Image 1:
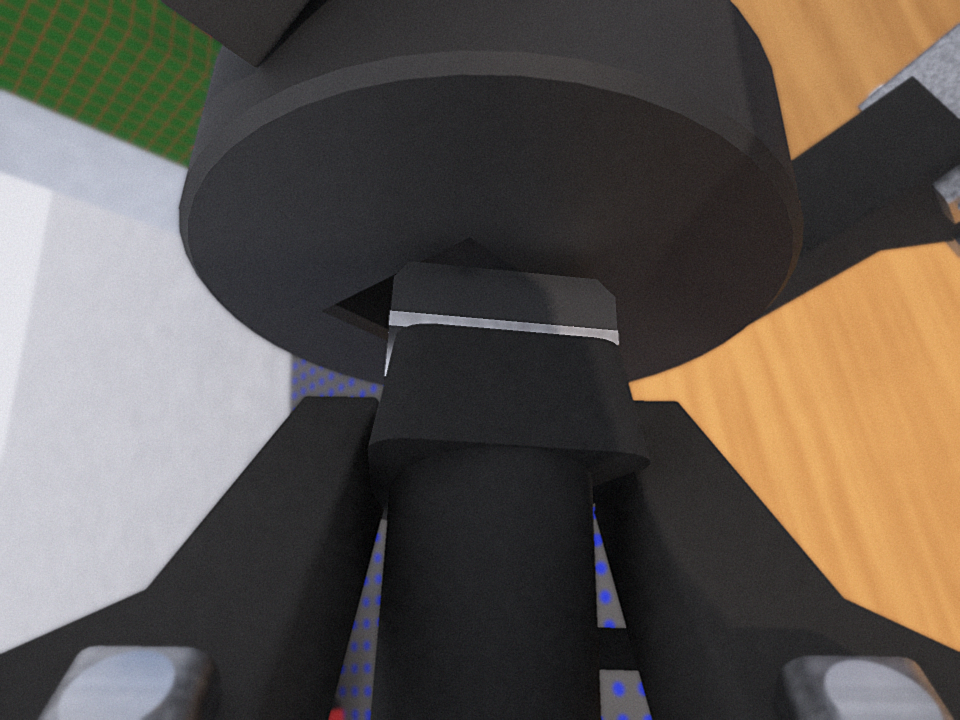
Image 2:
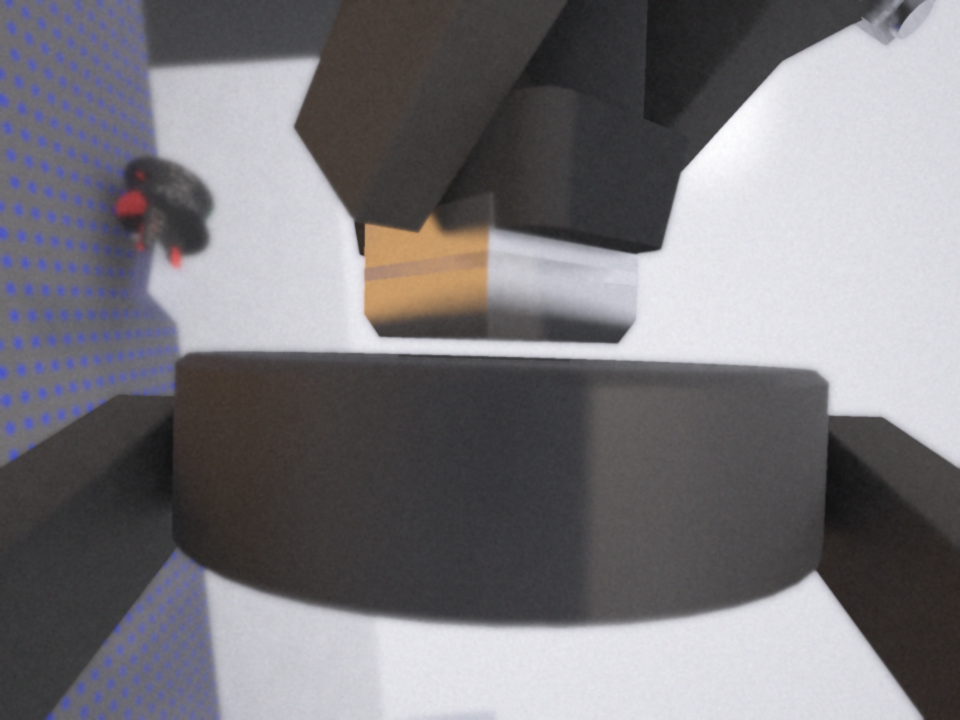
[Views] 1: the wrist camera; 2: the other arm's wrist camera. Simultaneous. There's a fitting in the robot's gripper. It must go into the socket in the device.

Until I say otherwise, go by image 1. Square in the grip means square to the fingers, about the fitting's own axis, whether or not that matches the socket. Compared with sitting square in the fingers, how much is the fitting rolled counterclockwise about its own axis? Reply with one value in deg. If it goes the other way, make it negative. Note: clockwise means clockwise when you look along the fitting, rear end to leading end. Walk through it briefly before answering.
Across its leading end, its midline runs from [406, 306] to [572, 321]
Square in the fingers, that would run from [407, 312] to [574, 316]
So it's rolled about 7° clockwise
Answer: -7
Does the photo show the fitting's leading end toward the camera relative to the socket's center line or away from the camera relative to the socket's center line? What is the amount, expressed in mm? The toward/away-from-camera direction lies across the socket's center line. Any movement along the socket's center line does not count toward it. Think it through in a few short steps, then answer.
Image 1: leading end at [490, 314], socket at [463, 318]
Image 2: leading end at [496, 341], socket at [483, 357]
Let g be the gap along the axis, d the offset away from image 1's camera, and s the offset to the right in image 1
s ≈ 3.1 mm
In image 1 it looks -0.6 mm out along the axis: 0.89 g + 0.46 d - 0.01 s = -0.6
In image 2 it looks 1.4 mm across the axis (right is positive): -0.73 d - 0.69 s = 1.4
Solving: g = 1.9 mm, d = -4.8 mm
Answer: 4.8 mm toward
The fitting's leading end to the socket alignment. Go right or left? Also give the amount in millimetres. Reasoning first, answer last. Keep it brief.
Leading end at [490, 314], socket at [463, 318]
Gap along the axis ≈ 1.9 mm
Pushed straight in, it lands at [491, 299]
Its miss has a component of 27.1 px right
Scale that way ≈ 8.7 px/mm
Offset = 27.1 / 8.7 = 3.1 mm
Answer: 3.1 mm left
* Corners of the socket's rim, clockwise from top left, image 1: [332, 311], [469, 245], [591, 325], [459, 369]
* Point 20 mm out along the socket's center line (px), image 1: [456, 485]
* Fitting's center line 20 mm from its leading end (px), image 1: [486, 494]
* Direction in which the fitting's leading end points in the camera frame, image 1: [0.03, -0.92, 0.40]
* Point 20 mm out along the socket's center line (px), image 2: [488, 186]
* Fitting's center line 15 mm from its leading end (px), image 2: [500, 202]
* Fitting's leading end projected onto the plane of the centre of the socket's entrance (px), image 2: [496, 358]
